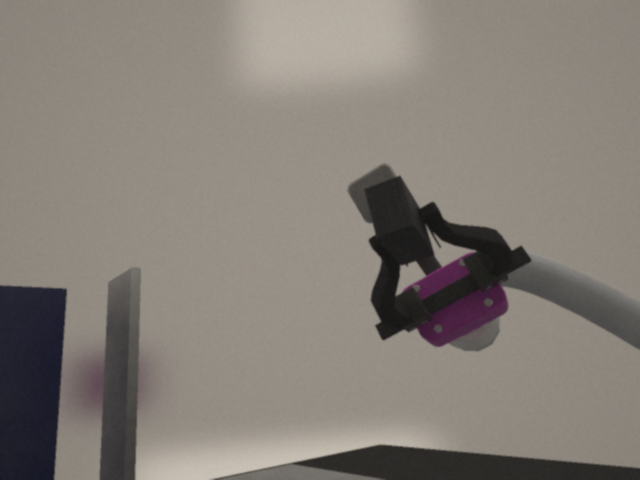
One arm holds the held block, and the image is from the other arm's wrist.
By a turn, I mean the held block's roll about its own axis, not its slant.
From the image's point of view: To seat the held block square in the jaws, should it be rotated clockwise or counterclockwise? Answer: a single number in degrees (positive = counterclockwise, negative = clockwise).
13
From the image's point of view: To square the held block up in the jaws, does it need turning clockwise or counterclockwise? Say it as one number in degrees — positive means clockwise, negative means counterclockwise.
-13
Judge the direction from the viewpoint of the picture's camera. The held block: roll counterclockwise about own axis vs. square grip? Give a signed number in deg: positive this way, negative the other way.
-13
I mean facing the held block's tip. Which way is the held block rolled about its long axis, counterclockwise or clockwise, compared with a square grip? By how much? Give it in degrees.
Clockwise, 13°
